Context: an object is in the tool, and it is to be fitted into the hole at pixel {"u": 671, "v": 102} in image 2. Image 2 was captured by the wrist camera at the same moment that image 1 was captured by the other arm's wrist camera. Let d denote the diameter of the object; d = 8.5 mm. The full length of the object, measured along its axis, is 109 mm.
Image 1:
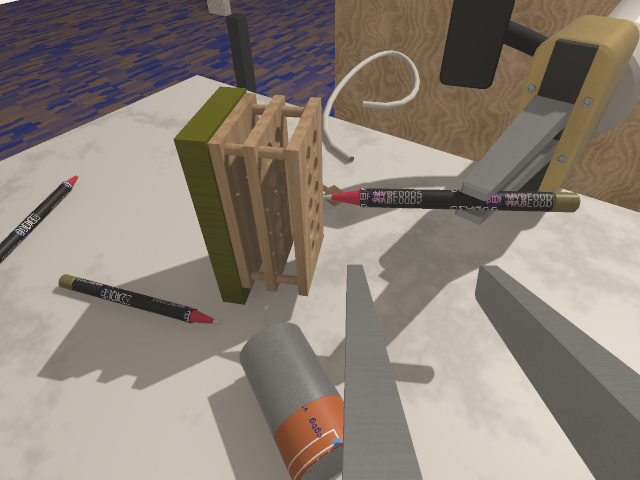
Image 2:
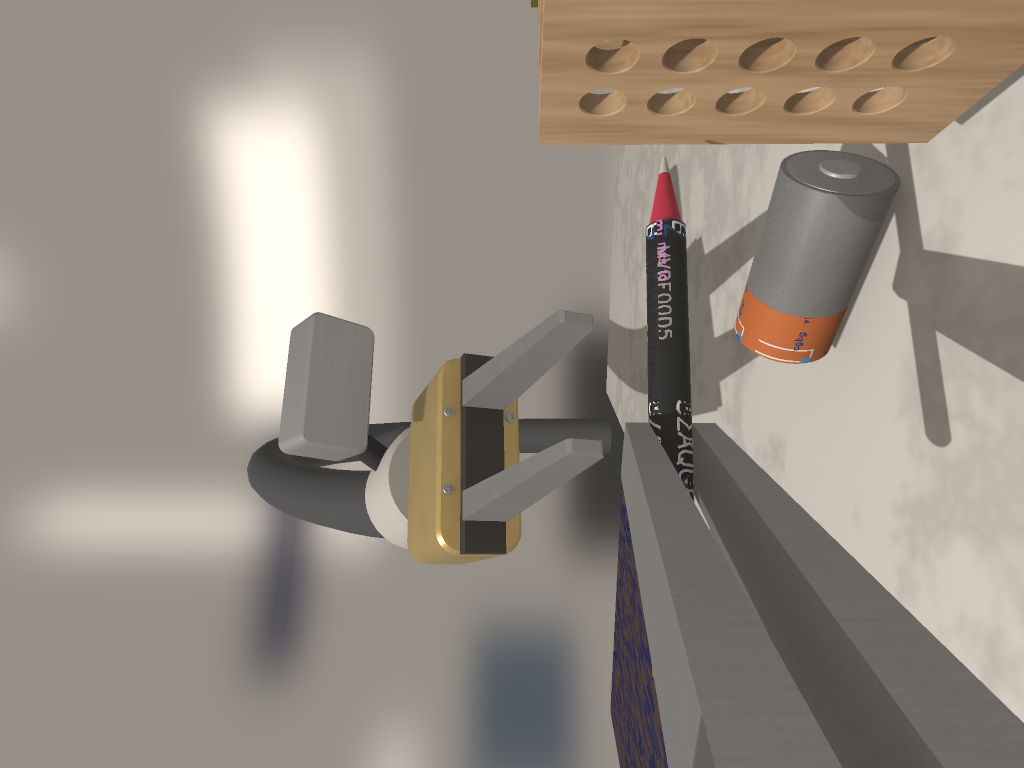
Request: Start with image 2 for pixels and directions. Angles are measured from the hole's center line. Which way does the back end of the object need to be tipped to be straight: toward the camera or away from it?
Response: The back end needs to be tipped away from the camera.

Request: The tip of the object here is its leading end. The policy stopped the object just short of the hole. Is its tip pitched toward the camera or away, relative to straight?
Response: Its tip is pitched away from the camera.

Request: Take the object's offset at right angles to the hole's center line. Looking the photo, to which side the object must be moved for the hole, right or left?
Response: Right

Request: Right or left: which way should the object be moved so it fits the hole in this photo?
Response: right

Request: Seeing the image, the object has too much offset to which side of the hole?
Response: The left

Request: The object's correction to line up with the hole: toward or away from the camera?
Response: Toward

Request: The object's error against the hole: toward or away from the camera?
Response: Away
